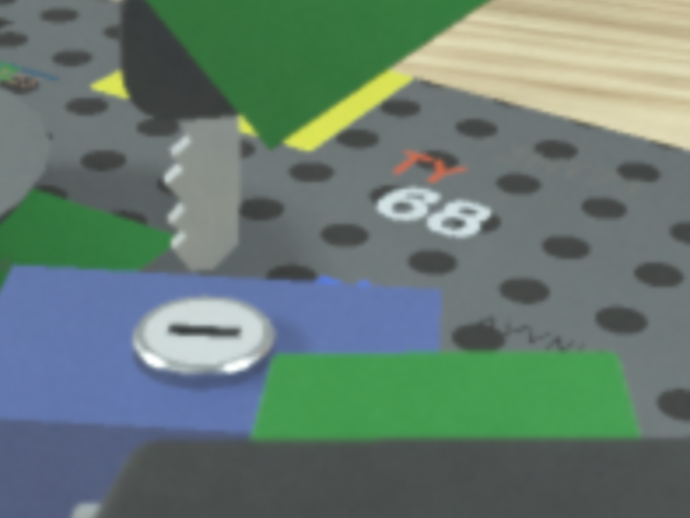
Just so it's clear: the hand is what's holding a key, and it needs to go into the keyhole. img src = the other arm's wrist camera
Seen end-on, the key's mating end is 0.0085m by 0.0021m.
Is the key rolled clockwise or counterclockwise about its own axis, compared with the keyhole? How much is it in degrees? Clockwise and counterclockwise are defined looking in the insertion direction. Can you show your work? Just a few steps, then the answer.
Across its leading end, its midline runs from (190, 266) to (211, 264)
Matched to the keyhole, that would run from (190, 264) to (211, 265)
So it's rolled about 17° counterclockwise
Answer: Counterclockwise, 17°
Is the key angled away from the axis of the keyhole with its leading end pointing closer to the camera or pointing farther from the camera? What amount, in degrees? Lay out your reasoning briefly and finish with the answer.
Leading end at (200, 265)
20 mm back along its center line: (202, 112)
If it were straight, that would be at (202, 112)
The difference has a component of 0.0 px farther from the camera
At about 3.71 px/mm, that's 0.0 / 3.71 = 0.0 mm
Its upper end leans asin(0.0 / 20) = 0° that way
Answer: 0°
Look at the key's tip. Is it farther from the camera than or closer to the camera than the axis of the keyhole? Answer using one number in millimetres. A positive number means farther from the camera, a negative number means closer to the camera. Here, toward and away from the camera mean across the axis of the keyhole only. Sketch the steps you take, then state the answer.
Leading end at (200, 265), keyhole at (204, 331)
Gap along the axis ≈ 11.7 mm
Pushed straight in, it lands at (200, 349)
Its miss has a component of 18.5 px closer to the camera
Scale that way ≈ 4.46 px/mm
Offset = 18.5 / 4.46 = 4.1 mm
Answer: -4.1
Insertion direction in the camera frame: [-0.06, 0.93, 0.37]
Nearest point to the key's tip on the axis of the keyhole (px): (204, 247)
